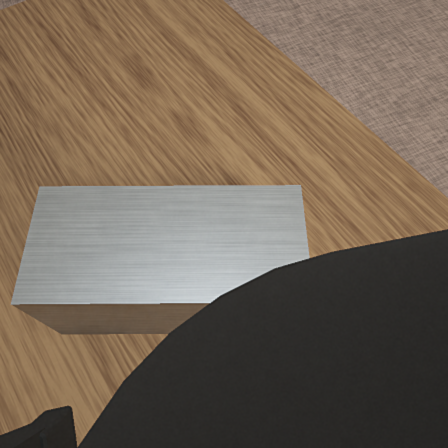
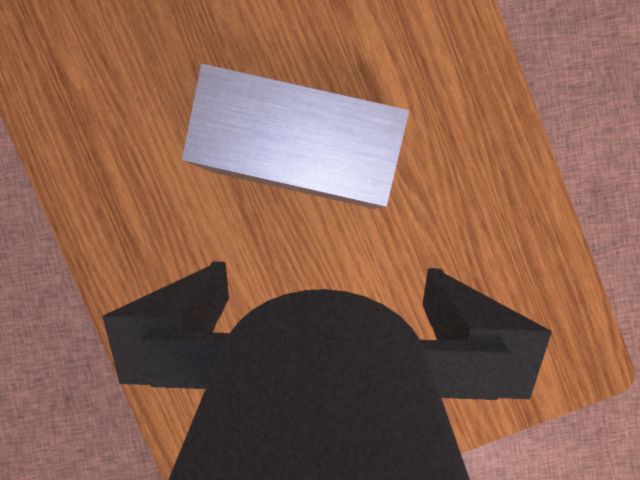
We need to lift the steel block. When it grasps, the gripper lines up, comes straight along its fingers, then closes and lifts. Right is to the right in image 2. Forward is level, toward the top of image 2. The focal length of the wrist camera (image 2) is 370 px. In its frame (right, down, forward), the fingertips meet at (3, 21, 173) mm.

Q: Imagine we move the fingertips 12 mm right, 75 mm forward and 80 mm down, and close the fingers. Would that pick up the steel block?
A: No

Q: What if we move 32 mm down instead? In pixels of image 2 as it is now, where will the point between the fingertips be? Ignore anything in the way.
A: (326, 273)

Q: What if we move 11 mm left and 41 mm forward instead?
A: (301, 194)

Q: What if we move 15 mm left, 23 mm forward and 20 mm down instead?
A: (297, 233)

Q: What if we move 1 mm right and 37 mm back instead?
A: (328, 360)

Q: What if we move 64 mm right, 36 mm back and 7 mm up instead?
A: (468, 365)

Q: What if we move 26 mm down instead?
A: (325, 275)

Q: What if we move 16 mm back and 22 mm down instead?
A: (325, 306)

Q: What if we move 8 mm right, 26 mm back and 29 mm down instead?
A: (339, 321)
